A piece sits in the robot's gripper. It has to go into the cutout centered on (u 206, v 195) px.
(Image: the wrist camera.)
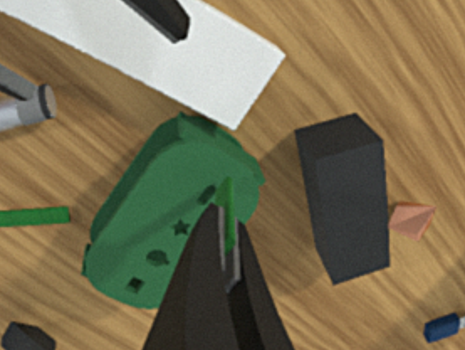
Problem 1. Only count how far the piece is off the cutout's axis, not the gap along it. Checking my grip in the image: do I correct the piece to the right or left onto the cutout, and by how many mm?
Left, 7.3 mm
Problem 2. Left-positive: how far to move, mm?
7.3 mm
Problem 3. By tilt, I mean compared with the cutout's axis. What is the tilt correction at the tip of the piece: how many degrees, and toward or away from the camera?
11° toward the camera
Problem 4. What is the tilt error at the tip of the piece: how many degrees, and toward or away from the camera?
11° away from the camera
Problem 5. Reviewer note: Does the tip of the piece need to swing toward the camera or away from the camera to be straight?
The tip needs to swing 11° toward the camera.
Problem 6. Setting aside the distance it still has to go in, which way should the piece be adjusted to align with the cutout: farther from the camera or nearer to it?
Farther
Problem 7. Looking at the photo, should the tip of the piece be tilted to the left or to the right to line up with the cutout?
To the left.
